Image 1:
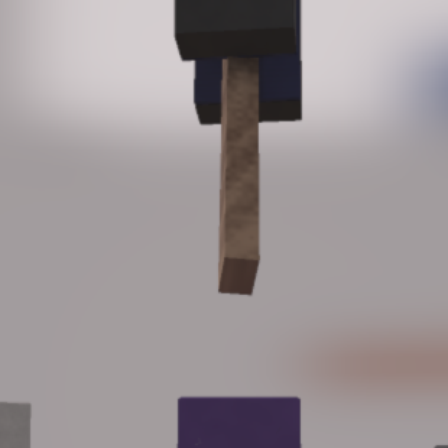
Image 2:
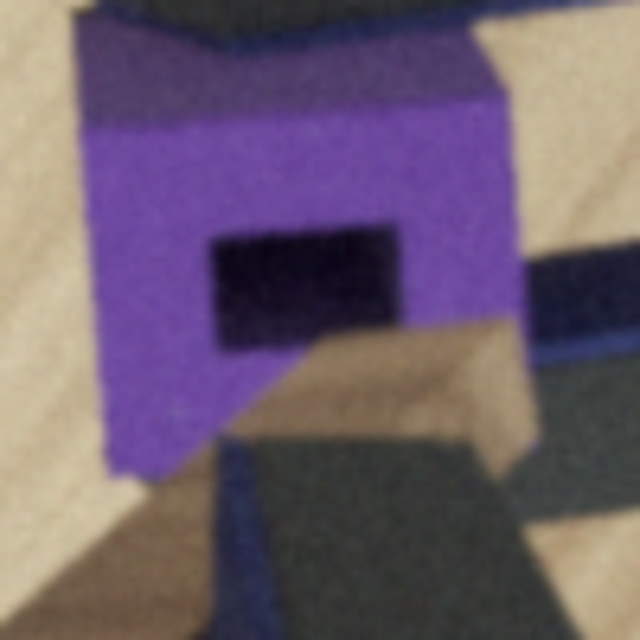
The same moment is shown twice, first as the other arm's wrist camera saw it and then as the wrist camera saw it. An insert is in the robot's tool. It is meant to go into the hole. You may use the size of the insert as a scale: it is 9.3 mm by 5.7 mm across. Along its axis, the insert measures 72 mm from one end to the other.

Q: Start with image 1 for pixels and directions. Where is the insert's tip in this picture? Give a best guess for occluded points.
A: (238, 276)

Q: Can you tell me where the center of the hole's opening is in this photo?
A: (239, 410)

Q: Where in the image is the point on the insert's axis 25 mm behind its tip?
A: (239, 164)

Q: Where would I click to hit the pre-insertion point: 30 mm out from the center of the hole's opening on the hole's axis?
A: (239, 236)

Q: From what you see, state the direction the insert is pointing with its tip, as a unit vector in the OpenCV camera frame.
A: [0.00, 0.85, -0.53]

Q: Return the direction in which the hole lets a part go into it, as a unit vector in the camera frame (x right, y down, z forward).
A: [0.00, 0.98, -0.21]

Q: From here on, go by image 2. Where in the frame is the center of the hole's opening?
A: (307, 288)

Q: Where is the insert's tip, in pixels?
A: (430, 385)

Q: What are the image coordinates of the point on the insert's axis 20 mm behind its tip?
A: (311, 503)

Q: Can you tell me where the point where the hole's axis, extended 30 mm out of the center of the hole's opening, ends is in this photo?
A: (349, 437)

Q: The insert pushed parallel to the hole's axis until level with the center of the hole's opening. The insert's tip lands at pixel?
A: (393, 284)

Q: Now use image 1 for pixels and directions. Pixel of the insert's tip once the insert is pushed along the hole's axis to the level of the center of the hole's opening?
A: (238, 405)

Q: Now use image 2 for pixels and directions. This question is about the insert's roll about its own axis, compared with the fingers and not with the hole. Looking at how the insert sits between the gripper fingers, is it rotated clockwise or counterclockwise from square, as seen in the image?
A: Counterclockwise

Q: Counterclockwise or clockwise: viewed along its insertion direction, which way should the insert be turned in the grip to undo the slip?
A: It should be turned clockwise in the grip.

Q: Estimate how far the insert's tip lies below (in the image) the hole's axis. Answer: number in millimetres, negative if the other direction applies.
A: -0.3

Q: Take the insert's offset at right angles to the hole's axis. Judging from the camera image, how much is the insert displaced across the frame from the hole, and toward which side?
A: 4.4 mm toward the right

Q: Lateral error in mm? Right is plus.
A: 4.4 mm

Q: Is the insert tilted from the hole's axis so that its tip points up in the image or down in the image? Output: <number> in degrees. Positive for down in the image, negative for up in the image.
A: -1

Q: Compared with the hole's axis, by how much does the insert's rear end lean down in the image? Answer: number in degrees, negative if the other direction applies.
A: 1

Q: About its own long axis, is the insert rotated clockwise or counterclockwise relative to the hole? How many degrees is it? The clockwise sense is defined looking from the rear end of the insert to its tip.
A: 7 degrees counterclockwise

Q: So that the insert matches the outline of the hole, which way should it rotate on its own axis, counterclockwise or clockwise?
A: Clockwise

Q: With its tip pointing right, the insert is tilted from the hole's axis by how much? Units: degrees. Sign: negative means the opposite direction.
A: 20

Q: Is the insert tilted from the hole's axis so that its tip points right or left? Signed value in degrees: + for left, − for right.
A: -20
